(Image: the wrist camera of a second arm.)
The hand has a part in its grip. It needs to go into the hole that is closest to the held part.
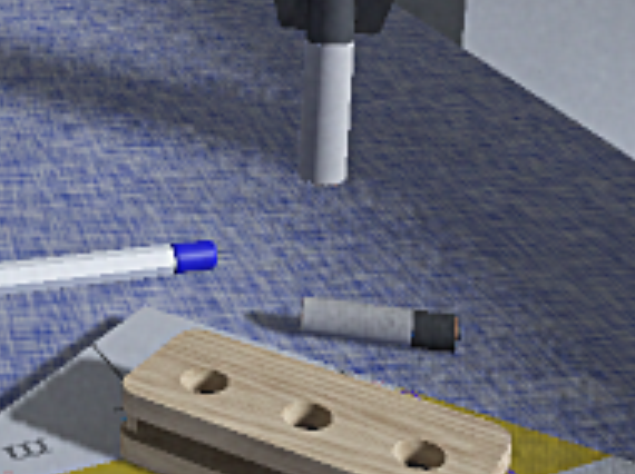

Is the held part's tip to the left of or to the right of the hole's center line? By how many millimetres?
left, 1 mm
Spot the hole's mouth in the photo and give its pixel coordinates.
[307, 415]
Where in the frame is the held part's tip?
[321, 177]
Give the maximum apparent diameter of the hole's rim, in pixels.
51 px
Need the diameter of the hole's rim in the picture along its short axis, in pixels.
27 px
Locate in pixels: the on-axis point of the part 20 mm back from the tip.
[326, 89]
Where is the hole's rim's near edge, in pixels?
[306, 429]
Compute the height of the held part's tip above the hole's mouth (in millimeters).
57 mm
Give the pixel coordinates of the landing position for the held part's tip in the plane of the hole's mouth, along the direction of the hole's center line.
[304, 416]
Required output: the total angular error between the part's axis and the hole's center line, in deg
1°
